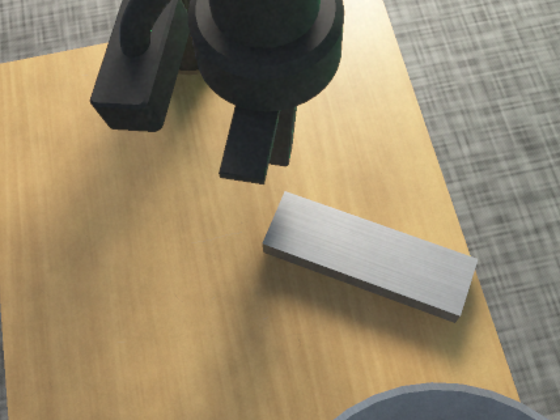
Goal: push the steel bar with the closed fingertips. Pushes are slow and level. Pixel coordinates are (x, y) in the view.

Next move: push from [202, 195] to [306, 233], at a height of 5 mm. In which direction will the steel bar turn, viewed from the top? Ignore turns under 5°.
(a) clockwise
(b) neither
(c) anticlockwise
b

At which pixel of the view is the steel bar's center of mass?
[368, 255]

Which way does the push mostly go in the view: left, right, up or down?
right
